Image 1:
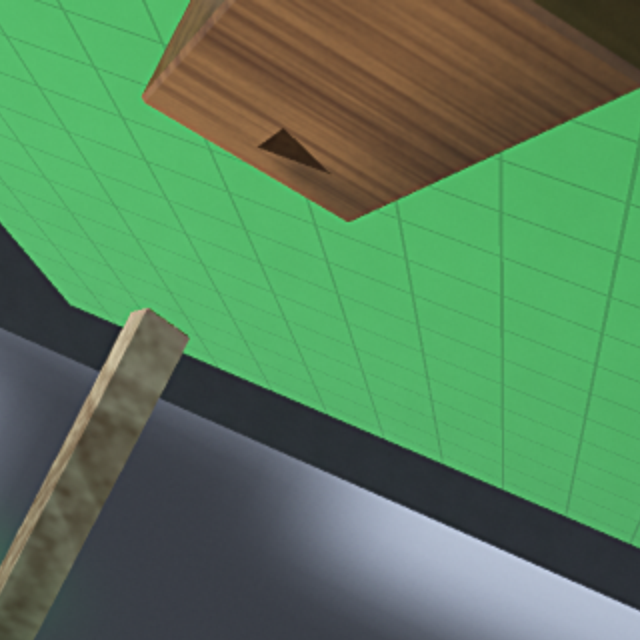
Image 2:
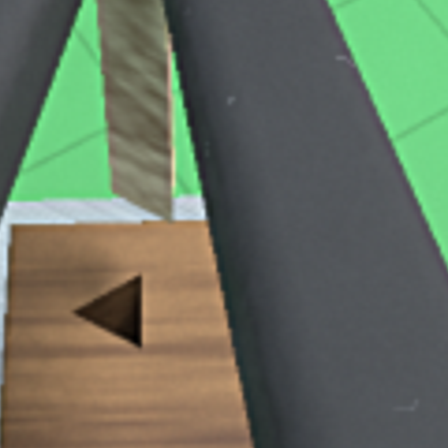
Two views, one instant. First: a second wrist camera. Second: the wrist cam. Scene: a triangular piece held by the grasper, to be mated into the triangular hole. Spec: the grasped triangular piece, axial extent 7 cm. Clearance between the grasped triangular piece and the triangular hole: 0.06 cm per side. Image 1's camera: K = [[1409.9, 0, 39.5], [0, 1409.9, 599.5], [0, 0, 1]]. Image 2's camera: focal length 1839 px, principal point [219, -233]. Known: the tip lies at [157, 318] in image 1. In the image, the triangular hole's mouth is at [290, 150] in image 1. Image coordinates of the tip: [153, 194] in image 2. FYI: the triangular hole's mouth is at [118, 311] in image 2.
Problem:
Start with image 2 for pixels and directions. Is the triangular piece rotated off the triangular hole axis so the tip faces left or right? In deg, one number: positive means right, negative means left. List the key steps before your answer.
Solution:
Tip at [153, 194]
30 mm back along its center line: [145, 34]
If it were straight, that would be at [145, 44]
The difference has a component of 0.2 px right
At about 9.65 px/mm, that's 0.2 / 9.65 = 0.0 mm
Its back end leans asin(0.0 / 30) = 0° that way
Answer: 0
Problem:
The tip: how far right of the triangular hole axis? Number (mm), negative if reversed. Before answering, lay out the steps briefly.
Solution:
Tip at [153, 194], triangular hole at [118, 311]
Gap along the axis ≈ 25.4 mm
Pushed straight in, it lands at [158, 298]
Its miss has a component of 40.8 px right
Scale that way ≈ 8.01 px/mm
Offset = 40.8 / 8.01 = 5.1 mm
Answer: 5.1
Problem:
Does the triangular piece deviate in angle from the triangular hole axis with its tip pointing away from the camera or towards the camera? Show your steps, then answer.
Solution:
If it were straight, the triangular piece would be seen about 30° from end-on
It's seen about 33° from end-on
Its back end leans 33 - 30 = 3° away from the camera, so its tip points towards the camera
Answer: Towards
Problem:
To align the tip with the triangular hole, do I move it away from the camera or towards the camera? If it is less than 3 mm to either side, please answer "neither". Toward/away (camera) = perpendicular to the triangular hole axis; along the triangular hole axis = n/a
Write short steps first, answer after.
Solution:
Image 2: tip at [153, 194], triangular hole at [118, 311]
Image 1: tip at [157, 318], triangular hole at [290, 150]
Let g be the gap along the axis, d the offset away from image 2's camera, and s the offset to the right in image 2
s ≈ 5.1 mm
In image 2 it looks 12.5 mm out along the axis: 0.45 g + 0.89 d - 0.02 s = 12.5
In image 1 it looks 24.2 mm out along the axis: 0.94 g + 0.33 d - 0.04 s = 24.2
Solving: g = 25.5 mm, d = 1.3 mm
Answer: neither
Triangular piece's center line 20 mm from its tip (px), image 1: [81, 463]
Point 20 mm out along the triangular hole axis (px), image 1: [215, 296]
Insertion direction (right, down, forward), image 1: [0.45, -0.89, -0.01]
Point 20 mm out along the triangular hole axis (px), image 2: [111, 230]
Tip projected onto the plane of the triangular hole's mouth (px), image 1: [251, 132]
